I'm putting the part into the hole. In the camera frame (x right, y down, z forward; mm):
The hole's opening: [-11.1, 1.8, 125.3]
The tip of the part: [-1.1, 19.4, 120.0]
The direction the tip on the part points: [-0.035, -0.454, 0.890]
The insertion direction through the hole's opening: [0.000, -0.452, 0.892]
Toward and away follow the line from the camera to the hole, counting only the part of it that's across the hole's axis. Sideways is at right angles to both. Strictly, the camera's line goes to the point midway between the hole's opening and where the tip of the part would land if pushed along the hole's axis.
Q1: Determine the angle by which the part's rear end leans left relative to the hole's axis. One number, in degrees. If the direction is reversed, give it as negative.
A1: -2
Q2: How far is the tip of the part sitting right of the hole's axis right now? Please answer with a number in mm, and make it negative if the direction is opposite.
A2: 11.2
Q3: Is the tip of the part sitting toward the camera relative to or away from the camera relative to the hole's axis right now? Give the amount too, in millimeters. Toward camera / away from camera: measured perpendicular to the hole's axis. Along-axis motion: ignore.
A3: away, 12.3 mm
